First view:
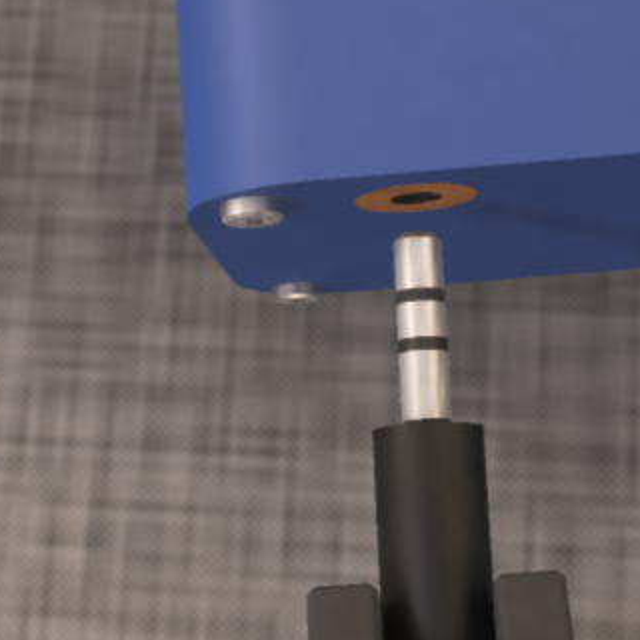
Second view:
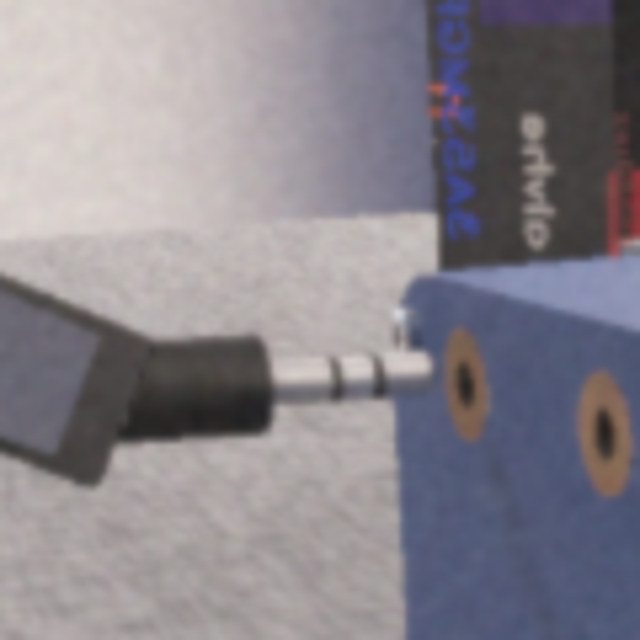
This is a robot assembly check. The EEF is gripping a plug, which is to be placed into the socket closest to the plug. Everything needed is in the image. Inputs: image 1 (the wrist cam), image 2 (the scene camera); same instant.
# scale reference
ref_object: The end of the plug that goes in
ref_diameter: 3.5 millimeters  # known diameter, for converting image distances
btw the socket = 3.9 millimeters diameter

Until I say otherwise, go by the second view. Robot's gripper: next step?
Swing the plug's tail end 2 degrees toward the bottom of the picture, pivoting on its tip. Move the plug 1 mm toward the bottom of the picture. Then guide it straight in.
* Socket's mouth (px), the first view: [415, 197]
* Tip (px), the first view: [416, 235]
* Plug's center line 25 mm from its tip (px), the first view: [436, 588]
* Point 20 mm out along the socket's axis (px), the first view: [438, 471]
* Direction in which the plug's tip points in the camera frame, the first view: [-0.04, -0.97, 0.24]
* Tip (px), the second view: [429, 374]
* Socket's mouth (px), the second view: [465, 385]
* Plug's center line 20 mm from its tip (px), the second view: [185, 389]
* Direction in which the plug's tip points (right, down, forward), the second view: [0.92, -0.13, 0.37]
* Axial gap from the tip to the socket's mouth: 3 mm
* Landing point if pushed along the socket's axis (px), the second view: [464, 371]
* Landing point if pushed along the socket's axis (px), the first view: [413, 194]
